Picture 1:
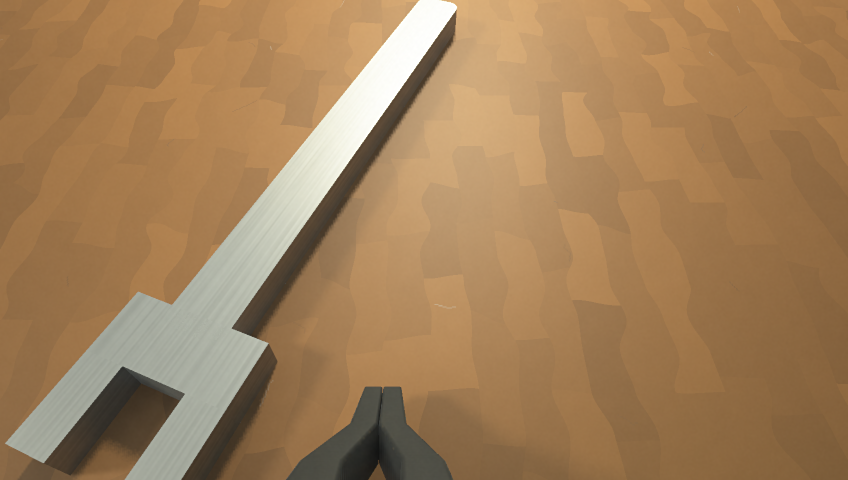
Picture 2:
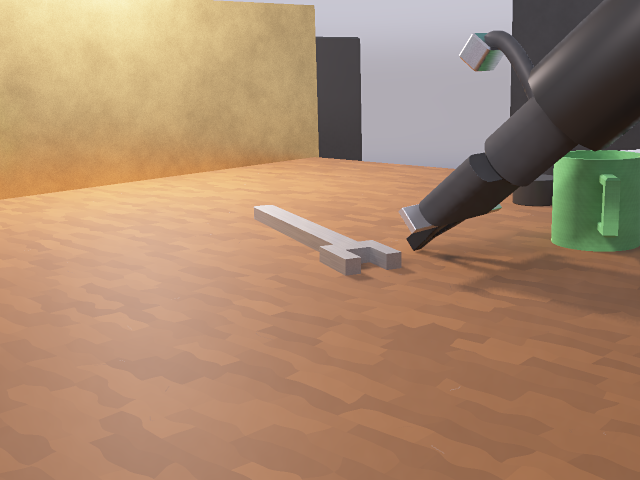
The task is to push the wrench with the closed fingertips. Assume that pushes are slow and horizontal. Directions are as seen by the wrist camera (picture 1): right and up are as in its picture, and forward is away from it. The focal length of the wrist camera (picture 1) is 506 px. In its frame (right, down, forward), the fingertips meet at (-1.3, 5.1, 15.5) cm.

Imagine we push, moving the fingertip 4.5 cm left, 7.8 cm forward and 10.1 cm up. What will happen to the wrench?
It slides along with almost no turn.

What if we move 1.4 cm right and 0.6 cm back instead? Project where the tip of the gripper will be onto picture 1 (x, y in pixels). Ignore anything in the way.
(429, 412)
